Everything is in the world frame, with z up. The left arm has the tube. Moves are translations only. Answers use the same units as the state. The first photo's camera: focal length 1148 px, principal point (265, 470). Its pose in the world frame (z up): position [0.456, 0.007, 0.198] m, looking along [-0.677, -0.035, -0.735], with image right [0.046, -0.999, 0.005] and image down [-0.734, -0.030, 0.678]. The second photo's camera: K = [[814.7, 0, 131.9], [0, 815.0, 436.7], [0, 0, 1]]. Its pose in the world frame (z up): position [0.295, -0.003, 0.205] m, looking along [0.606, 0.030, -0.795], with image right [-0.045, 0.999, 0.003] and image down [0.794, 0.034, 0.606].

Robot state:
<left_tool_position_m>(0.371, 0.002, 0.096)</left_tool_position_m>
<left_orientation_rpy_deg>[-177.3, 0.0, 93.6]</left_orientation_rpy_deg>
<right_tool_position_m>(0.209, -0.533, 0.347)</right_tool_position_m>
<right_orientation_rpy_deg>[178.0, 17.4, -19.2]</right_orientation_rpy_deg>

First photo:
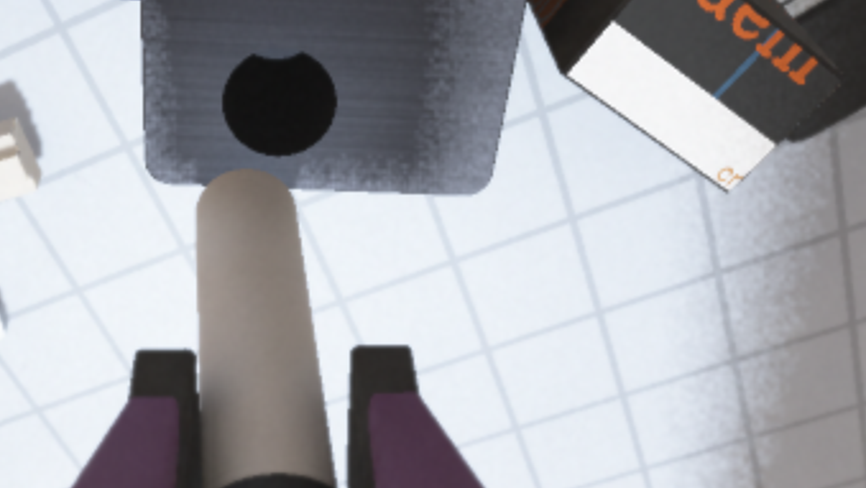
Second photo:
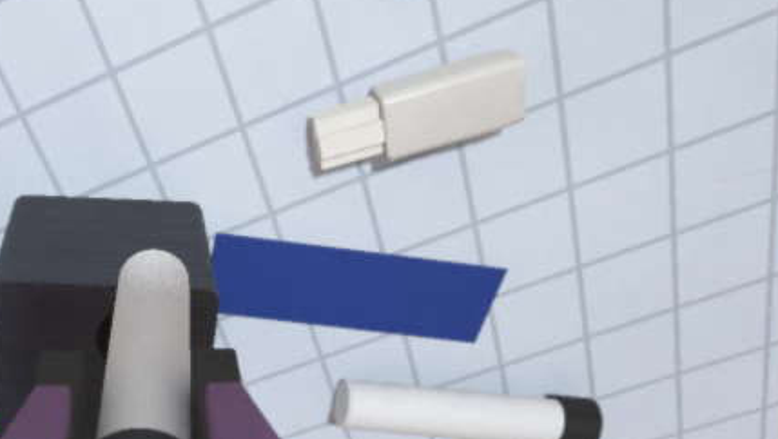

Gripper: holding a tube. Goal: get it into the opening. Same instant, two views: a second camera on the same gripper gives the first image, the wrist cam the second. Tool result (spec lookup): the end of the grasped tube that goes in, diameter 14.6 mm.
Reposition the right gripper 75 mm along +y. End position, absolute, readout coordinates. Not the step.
(0.209, -0.458, 0.347)
